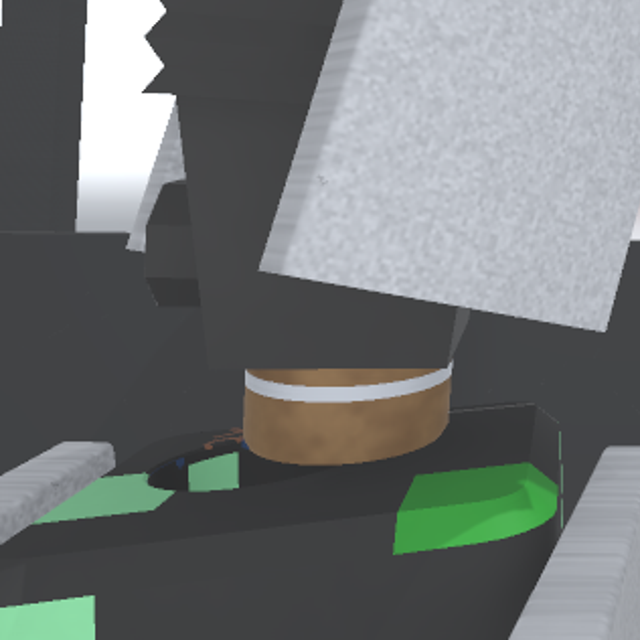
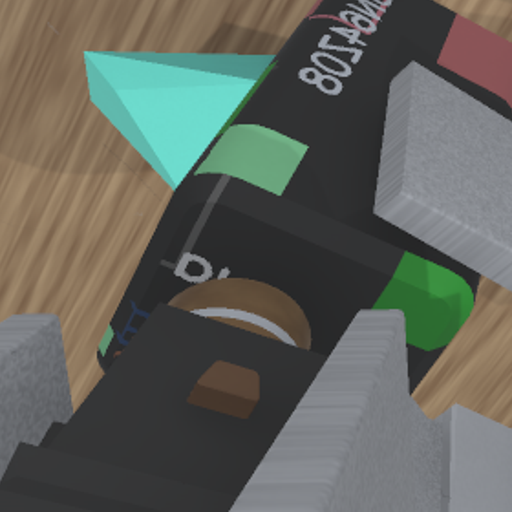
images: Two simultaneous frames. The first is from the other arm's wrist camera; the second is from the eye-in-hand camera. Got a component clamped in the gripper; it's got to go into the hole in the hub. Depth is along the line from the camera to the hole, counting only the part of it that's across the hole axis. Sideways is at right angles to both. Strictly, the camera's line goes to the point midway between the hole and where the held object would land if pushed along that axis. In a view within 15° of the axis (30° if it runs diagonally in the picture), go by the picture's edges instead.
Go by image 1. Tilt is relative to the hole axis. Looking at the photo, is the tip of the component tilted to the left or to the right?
To the left.
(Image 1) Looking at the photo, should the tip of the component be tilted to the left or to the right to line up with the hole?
To the right.
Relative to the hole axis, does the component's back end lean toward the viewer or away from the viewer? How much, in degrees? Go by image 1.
5.2° toward
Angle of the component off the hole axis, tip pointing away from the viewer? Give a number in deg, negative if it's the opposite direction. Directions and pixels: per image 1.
+5.2
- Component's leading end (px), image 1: [349, 433]
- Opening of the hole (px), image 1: [265, 456]
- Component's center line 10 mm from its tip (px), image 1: [356, 306]
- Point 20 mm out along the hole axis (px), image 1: [257, 192]
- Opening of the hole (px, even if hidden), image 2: [230, 360]
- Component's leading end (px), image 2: [237, 330]
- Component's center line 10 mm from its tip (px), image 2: [206, 409]
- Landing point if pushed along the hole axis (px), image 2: [241, 323]
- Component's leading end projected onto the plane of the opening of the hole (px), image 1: [350, 445]
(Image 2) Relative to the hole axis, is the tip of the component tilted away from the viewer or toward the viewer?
Away
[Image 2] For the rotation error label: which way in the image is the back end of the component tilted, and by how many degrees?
Right, 4.3°
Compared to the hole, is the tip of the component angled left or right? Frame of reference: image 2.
Left.
